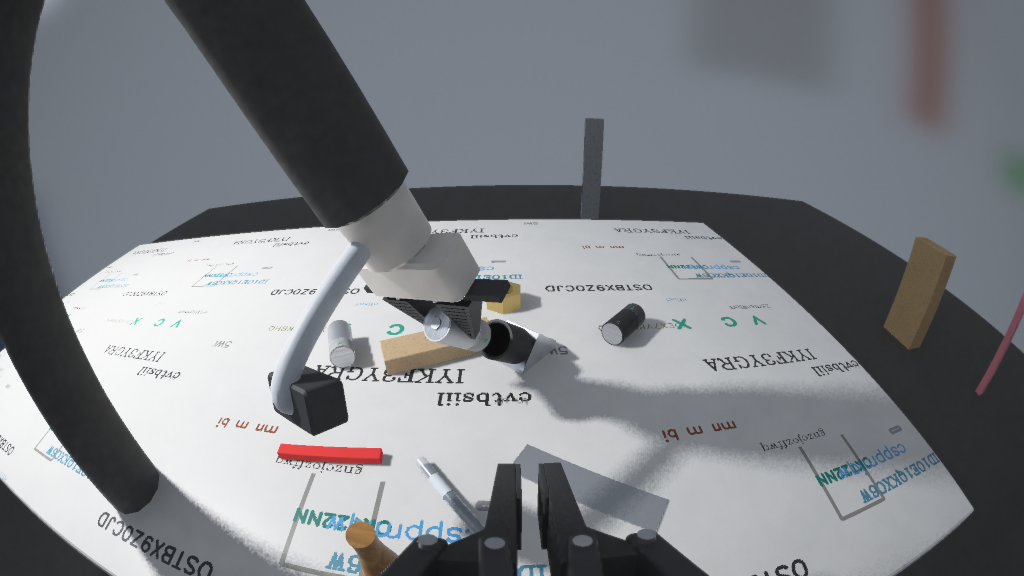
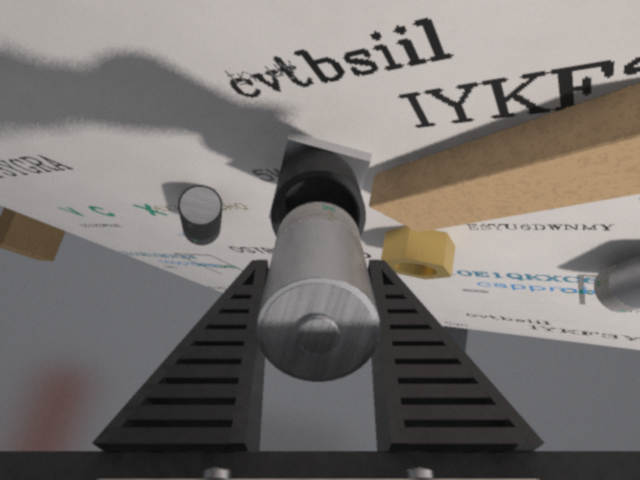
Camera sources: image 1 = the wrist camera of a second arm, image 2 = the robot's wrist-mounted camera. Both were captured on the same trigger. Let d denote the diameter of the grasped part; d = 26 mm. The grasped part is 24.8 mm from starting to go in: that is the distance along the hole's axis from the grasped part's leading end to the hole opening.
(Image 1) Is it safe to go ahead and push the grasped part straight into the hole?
Yes. It's lined up and straight, so guide it straight in.
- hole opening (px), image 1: (494, 339)
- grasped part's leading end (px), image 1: (477, 335)
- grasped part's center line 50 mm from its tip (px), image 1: (436, 323)
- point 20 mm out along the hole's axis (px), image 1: (481, 335)
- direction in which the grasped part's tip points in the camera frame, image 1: [0.50, 0.26, 0.83]
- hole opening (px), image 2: (318, 217)
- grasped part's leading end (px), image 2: (318, 241)
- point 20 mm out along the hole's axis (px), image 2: (318, 237)
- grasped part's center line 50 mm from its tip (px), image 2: (318, 333)
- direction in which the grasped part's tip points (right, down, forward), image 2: [0.00, -0.38, 0.92]
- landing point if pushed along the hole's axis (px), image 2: (318, 215)
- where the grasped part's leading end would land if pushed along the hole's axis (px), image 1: (494, 340)
